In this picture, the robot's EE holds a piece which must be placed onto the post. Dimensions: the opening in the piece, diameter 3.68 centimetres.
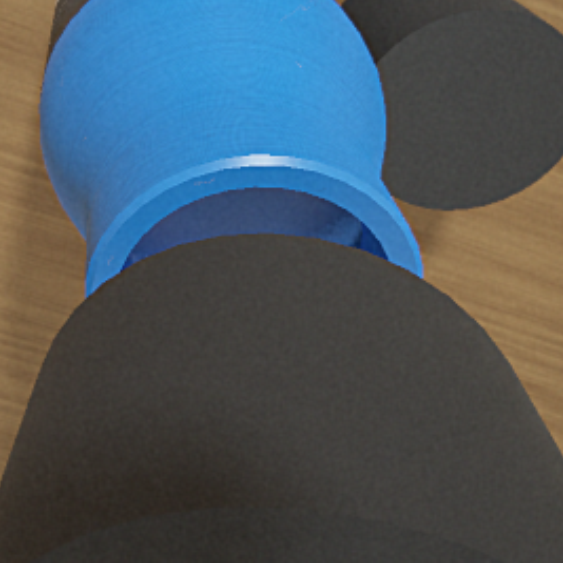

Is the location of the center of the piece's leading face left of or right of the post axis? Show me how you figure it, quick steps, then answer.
Leading end at (269, 454), post at (252, 303)
Gap along the axis ≈ 18.7 mm
Pushed straight on, it lands at (235, 302)
Its miss has a component of 16.5 px left
Scale that way ≈ 9.38 px/mm
Offset = 16.5 / 9.38 = 1.8 mm
So: left
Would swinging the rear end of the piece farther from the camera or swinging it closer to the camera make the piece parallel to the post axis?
farther
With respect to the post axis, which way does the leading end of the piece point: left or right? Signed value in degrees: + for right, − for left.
6
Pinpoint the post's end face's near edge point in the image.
(221, 170)
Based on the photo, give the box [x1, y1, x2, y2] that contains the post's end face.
[92, 166, 418, 420]
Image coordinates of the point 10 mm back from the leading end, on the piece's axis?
(277, 554)
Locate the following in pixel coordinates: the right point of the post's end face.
(417, 273)
